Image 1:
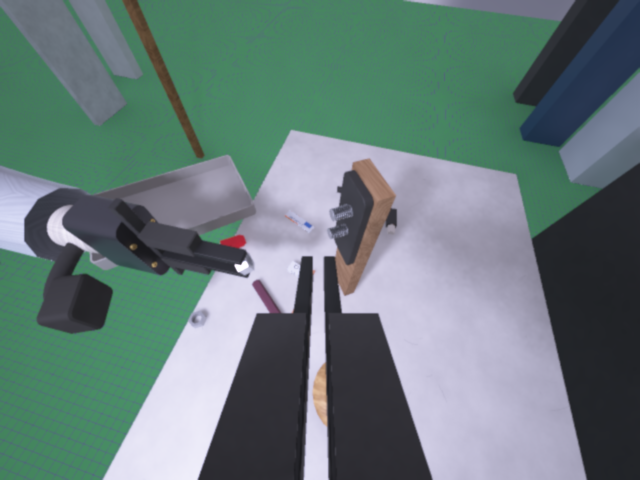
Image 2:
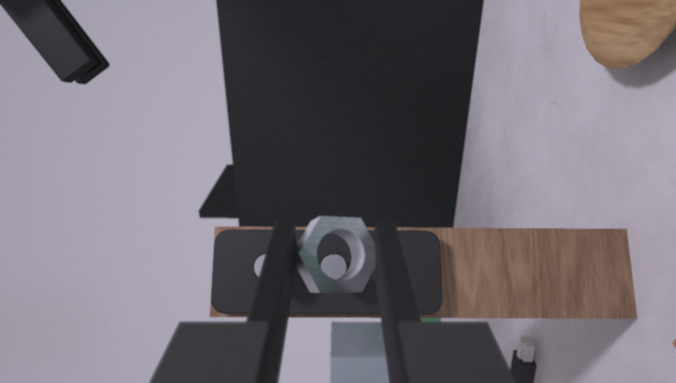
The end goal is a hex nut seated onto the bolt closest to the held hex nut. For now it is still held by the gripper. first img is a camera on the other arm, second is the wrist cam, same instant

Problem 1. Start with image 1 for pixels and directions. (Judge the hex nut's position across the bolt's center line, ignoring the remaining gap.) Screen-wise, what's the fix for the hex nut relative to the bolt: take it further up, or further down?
Take it further up on the screen.
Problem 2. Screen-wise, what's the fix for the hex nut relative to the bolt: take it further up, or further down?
Take it further up on the screen.
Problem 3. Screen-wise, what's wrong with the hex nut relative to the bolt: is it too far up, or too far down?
It's too far down on the screen.
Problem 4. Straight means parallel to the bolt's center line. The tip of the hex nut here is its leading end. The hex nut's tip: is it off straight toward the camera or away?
Toward, by 14.9°.
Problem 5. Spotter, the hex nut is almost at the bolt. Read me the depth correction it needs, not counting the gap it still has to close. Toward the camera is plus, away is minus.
-1.4 mm
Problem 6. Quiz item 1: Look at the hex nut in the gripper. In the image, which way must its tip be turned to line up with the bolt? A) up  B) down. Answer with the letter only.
B
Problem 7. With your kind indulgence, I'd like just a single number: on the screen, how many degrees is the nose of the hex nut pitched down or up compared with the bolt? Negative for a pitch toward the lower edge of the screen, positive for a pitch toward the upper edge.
+9.9°
